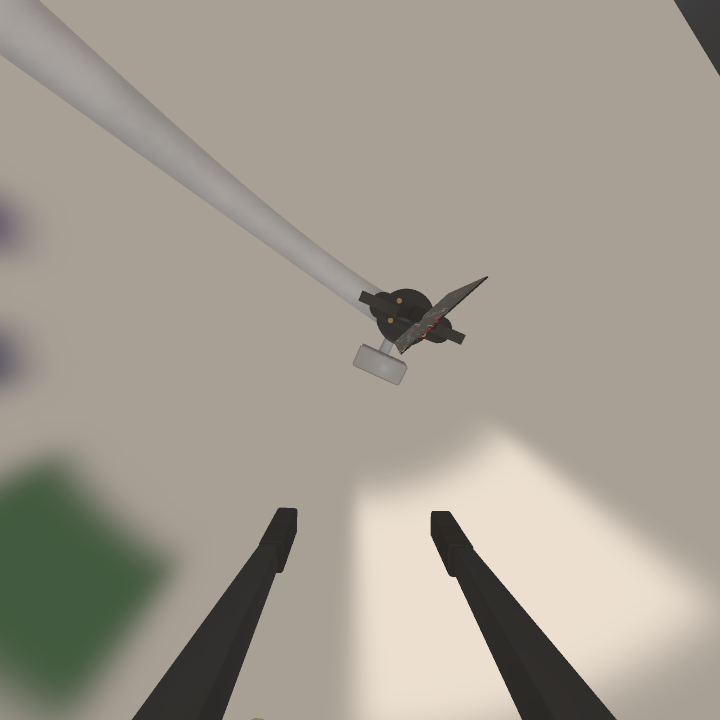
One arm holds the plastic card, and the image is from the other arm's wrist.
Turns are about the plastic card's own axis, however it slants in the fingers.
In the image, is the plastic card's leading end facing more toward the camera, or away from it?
Toward
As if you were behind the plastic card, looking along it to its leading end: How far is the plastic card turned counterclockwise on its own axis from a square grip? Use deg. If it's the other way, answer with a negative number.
24
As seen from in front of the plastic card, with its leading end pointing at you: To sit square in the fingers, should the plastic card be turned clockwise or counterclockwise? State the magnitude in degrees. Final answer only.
Counterclockwise, 24°
